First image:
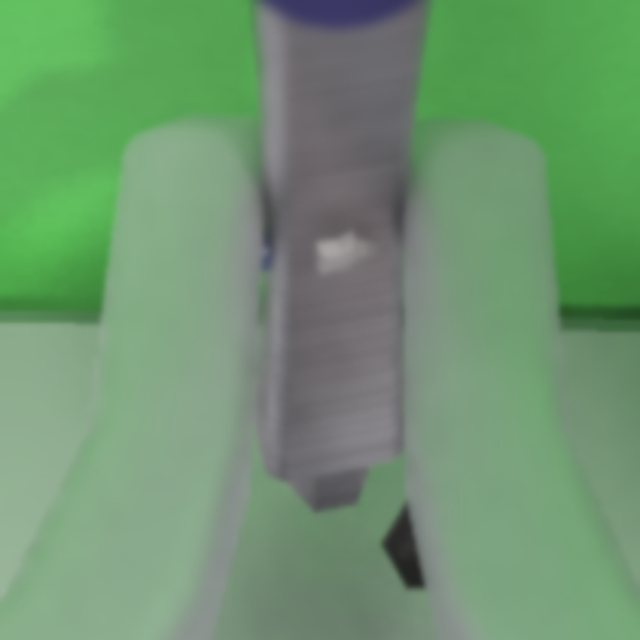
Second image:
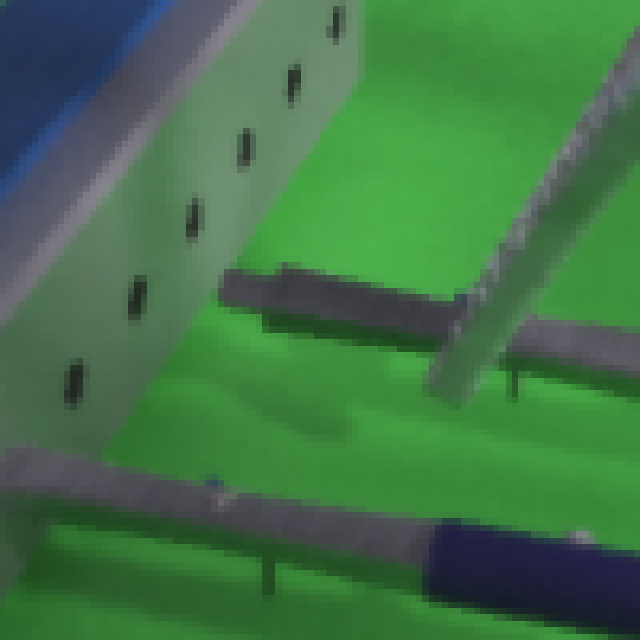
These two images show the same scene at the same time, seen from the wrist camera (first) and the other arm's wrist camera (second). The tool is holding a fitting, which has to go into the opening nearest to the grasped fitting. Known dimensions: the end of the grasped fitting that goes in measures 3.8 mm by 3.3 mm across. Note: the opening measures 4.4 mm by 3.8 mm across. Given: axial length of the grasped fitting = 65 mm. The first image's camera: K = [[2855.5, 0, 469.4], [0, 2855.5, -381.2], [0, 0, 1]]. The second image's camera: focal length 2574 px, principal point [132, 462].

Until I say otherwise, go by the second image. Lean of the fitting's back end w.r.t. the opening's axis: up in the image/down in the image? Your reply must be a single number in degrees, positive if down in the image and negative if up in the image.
1.6

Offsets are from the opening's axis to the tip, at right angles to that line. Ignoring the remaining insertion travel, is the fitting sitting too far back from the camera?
Yes.

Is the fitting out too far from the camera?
Yes

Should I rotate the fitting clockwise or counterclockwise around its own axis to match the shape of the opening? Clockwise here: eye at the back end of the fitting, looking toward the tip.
clockwise

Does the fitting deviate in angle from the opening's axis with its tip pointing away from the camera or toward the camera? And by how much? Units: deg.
toward, 1.8 degrees

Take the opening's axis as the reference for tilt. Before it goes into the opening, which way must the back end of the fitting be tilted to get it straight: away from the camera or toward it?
The back end must be tilted 1.8° toward the camera.

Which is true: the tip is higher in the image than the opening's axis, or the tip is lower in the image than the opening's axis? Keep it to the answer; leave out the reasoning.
higher
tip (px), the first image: [328, 475]
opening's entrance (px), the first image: [433, 544]
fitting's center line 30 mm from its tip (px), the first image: [336, 117]
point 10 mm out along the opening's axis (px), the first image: [444, 457]
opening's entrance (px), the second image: [137, 298]
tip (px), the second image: [224, 287]
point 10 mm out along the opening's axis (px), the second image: [242, 315]
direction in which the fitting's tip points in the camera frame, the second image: [-0.93, -0.20, 0.30]
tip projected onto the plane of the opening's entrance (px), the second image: [157, 276]
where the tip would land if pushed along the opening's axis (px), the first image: [325, 531]

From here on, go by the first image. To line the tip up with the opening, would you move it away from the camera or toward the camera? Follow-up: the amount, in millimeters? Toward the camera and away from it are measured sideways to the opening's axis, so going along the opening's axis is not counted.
toward, 0.2 mm

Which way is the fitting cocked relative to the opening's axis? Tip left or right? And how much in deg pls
right, 0.8 degrees

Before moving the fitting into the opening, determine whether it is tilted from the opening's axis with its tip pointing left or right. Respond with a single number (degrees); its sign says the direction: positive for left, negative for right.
-0.8
